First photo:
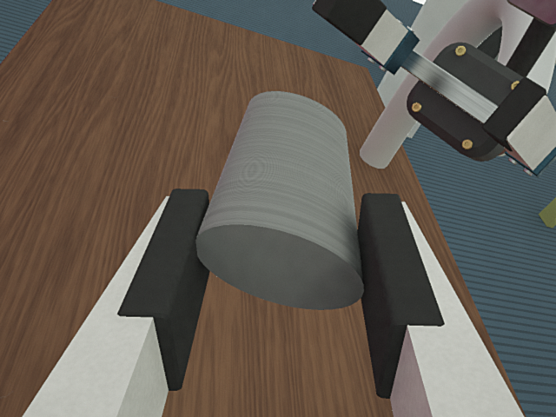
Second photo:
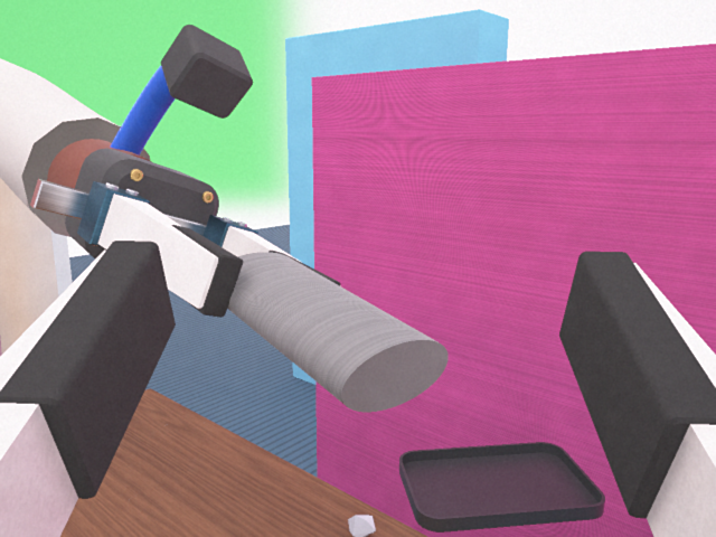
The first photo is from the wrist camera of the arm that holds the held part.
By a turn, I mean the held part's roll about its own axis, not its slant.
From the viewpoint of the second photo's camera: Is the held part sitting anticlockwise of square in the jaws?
yes
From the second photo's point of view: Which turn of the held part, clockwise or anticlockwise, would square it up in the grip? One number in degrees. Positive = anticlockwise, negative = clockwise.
-20.0
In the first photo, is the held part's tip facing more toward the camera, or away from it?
away
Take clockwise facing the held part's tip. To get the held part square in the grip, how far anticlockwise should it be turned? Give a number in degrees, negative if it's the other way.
-20.0
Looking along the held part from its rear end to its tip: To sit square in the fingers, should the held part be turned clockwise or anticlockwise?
anticlockwise
